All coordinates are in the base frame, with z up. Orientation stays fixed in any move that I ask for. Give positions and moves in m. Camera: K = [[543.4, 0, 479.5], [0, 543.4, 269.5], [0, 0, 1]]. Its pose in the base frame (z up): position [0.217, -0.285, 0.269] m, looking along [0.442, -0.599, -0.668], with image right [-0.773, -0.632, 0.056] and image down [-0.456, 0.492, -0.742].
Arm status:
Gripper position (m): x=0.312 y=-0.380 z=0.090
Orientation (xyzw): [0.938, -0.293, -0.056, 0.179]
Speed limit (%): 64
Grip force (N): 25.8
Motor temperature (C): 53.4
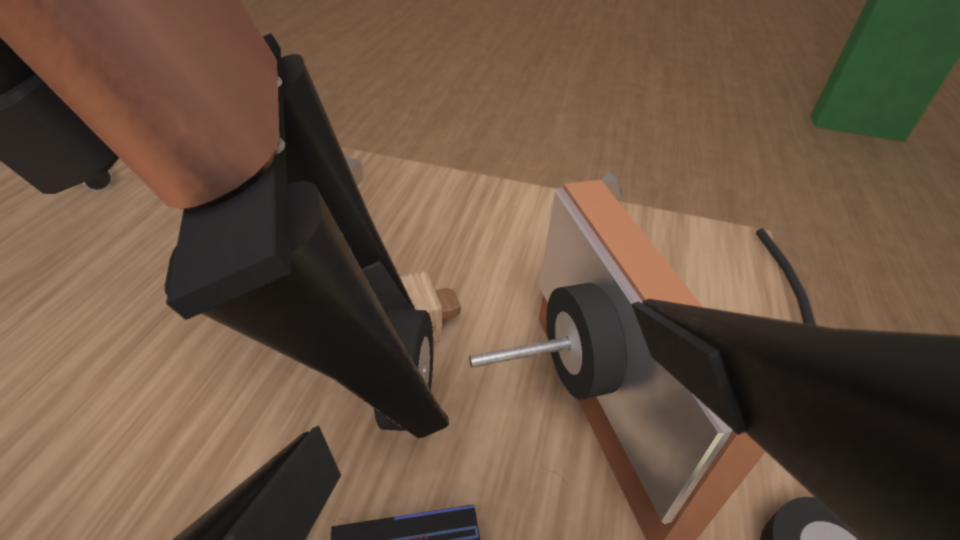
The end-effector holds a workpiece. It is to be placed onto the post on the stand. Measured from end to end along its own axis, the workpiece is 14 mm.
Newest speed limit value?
64%
